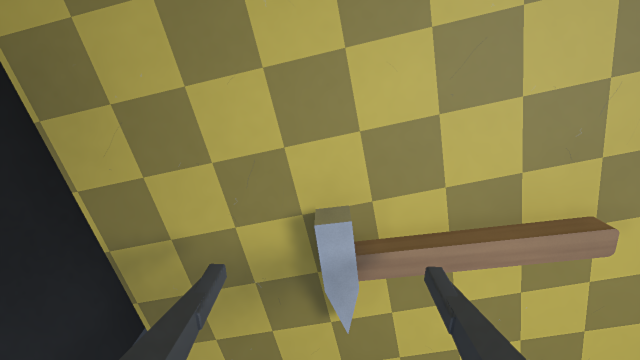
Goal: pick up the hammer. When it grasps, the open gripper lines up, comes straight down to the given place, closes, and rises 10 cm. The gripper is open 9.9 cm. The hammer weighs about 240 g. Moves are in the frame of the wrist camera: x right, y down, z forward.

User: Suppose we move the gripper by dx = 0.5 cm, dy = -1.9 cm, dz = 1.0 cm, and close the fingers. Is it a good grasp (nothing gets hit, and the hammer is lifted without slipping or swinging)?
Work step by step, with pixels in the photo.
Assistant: Open fingertips: (241, 228) and (427, 231)
Their height above the table: 2.7 cm
Way in: clear.
Between the pads: nothing. They close 0.7 cm short of it.
Answer: No.
